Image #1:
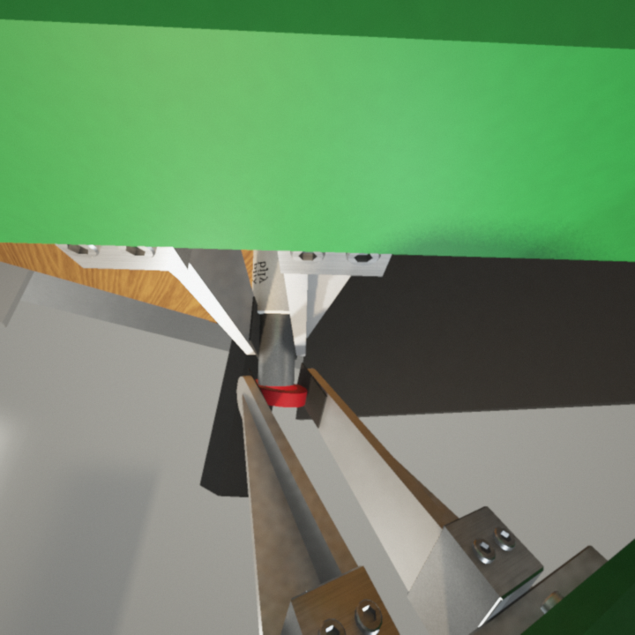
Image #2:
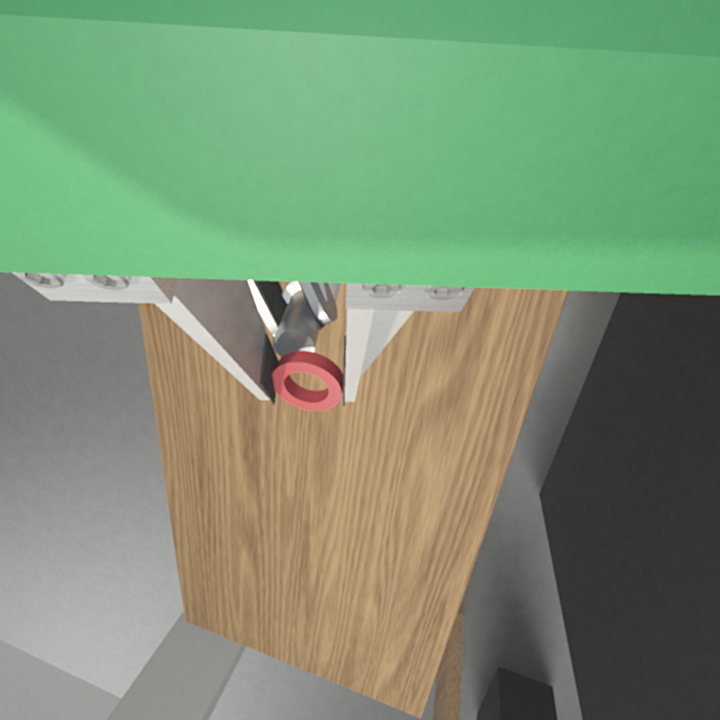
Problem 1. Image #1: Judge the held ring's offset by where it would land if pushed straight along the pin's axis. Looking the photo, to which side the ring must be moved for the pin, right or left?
Left
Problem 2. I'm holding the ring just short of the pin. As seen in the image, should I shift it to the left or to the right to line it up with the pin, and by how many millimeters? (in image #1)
To the left, 1.3 mm
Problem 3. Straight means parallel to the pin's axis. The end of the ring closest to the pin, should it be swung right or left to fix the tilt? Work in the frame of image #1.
It should be swung left.
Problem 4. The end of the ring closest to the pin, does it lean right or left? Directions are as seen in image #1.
It leans right.
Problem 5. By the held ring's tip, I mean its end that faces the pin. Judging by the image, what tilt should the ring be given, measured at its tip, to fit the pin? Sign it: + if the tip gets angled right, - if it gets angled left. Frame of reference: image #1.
-8°
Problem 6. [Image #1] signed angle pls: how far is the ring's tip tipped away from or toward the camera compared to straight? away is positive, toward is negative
-3°
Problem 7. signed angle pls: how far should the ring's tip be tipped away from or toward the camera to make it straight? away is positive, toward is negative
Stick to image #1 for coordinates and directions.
+3°
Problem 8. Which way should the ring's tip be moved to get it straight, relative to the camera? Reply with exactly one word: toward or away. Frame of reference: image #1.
away
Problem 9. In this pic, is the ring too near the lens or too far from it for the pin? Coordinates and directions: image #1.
Too far
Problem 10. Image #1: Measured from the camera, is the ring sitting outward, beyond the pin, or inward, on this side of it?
Outward
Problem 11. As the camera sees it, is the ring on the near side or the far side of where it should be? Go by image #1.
the far side
